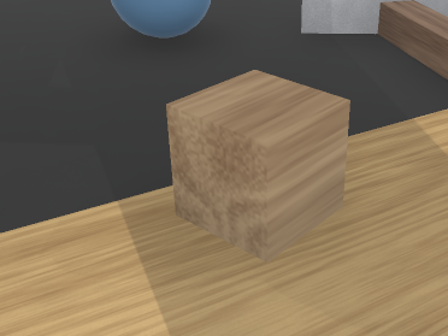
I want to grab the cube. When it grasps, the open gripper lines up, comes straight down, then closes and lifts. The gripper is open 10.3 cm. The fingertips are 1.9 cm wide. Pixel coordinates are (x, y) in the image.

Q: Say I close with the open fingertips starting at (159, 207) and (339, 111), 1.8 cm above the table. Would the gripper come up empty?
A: No.
